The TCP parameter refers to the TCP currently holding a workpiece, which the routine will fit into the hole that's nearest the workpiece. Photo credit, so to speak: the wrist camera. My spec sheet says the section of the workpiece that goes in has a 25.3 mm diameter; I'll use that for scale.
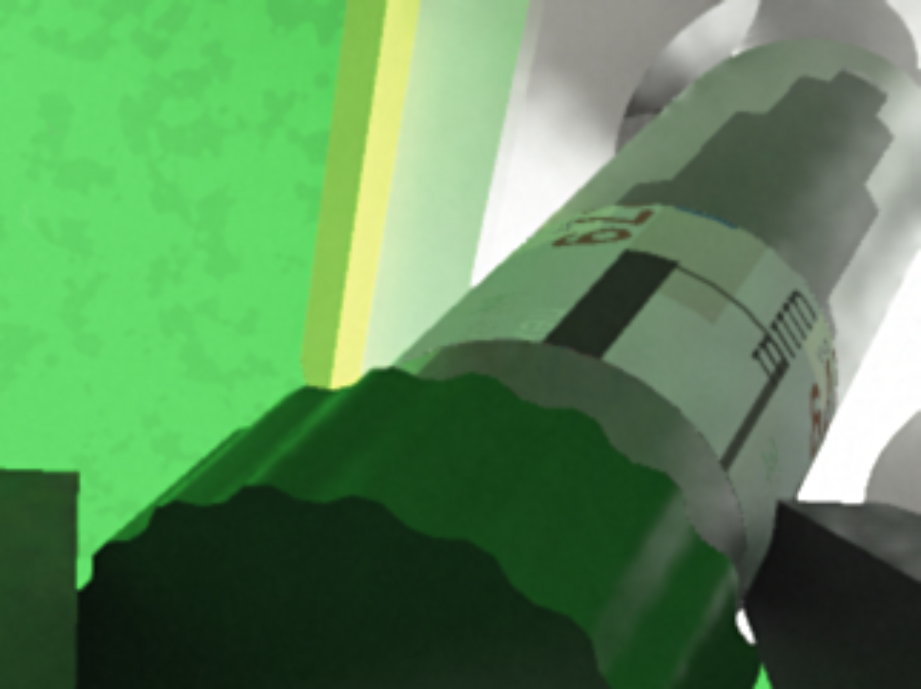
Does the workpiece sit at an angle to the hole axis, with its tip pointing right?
Yes

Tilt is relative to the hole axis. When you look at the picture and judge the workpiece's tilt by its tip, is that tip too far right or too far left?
The tip is too far right.

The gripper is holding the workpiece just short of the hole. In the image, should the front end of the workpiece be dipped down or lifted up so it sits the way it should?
up

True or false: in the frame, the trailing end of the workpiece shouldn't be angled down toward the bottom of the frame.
False

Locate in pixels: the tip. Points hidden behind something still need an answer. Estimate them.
x=785, y=184

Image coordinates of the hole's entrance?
x=764, y=131

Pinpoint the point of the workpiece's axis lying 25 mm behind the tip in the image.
x=717, y=274

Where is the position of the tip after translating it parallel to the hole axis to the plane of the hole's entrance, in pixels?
x=737, y=130

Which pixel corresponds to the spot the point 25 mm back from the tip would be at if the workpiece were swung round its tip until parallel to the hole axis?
x=896, y=307
